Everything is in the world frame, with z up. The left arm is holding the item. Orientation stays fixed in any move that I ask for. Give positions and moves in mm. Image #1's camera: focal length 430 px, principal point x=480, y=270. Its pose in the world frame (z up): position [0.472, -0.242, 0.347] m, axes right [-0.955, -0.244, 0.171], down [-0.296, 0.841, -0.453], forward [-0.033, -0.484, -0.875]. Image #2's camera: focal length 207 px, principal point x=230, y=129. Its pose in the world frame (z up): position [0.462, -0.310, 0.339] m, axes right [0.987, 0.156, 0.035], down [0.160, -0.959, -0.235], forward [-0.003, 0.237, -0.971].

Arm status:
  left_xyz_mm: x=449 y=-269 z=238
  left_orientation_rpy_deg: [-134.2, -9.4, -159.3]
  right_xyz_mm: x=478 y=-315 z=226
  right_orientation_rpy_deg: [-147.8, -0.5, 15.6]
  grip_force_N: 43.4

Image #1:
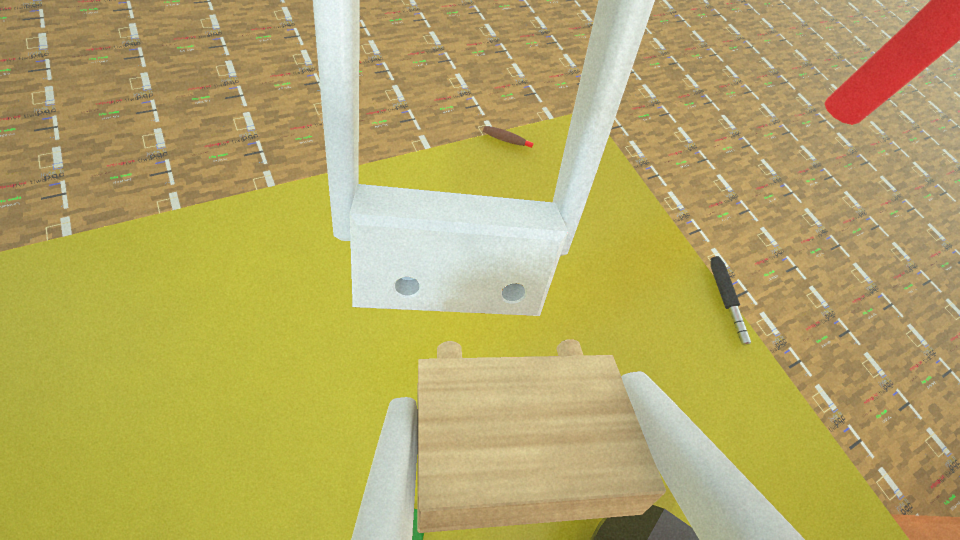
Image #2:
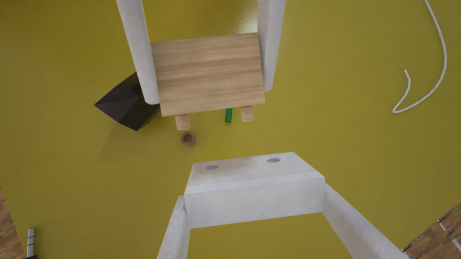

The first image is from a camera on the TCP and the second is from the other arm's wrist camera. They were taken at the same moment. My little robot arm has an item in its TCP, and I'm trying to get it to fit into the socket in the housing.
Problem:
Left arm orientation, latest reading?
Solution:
[-134.2, -9.4, -159.3]
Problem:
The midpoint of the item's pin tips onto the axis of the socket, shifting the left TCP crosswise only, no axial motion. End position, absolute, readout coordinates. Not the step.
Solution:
x=461 y=-266 z=238
